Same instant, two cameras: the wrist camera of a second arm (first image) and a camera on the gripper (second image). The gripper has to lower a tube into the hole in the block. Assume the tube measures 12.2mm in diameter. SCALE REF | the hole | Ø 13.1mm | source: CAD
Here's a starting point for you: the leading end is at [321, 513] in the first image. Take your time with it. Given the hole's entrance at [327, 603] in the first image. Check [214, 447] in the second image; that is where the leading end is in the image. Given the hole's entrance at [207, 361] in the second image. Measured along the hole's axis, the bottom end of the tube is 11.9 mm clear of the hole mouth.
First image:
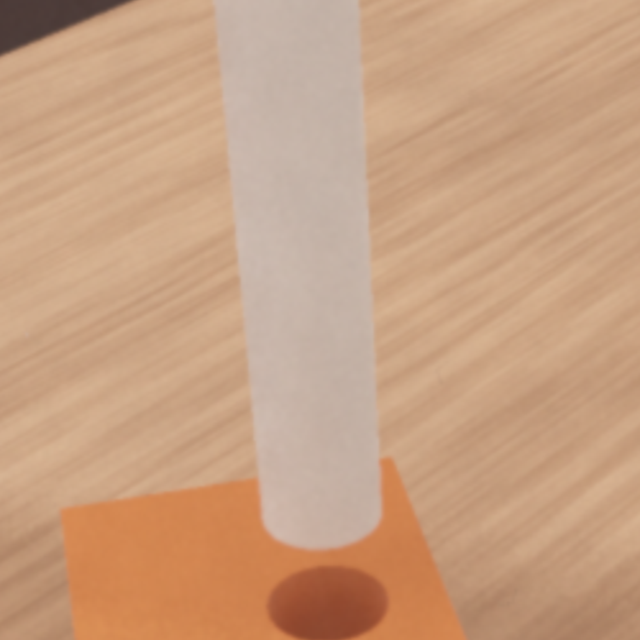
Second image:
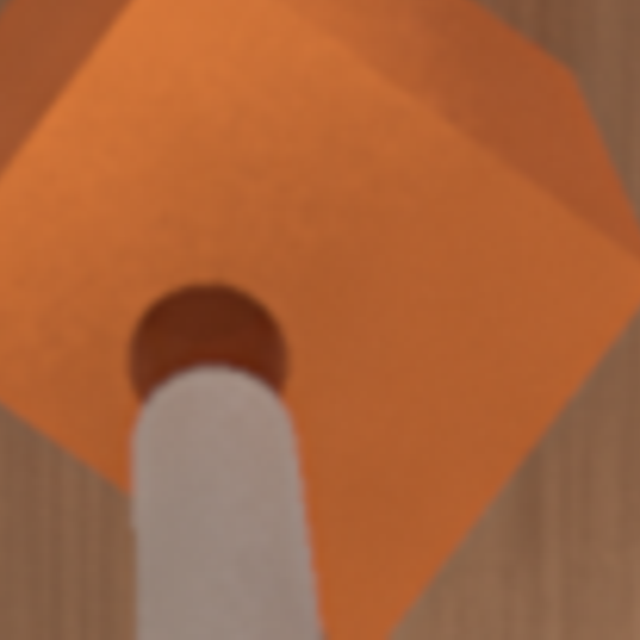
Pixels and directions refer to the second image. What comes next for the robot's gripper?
It's lined up and straight, so push it straight in.

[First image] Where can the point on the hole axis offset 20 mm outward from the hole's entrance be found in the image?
[316, 448]

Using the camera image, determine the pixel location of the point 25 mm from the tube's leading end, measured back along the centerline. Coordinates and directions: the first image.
[306, 299]

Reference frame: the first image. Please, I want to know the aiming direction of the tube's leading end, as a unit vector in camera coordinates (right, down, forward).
[0.10, 0.81, 0.58]

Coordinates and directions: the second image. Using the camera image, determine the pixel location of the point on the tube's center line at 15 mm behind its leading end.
[223, 573]

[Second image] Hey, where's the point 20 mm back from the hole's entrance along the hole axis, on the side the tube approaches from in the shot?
[218, 511]

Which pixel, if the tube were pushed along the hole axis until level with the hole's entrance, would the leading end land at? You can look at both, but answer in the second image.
[208, 362]

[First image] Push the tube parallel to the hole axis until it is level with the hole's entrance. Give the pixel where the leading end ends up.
[328, 602]

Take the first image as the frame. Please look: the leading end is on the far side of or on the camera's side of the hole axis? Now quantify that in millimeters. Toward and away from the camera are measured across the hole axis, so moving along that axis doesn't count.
0.1 mm to the far side

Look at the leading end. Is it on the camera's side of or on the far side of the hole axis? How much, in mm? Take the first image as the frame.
0.1 mm to the far side
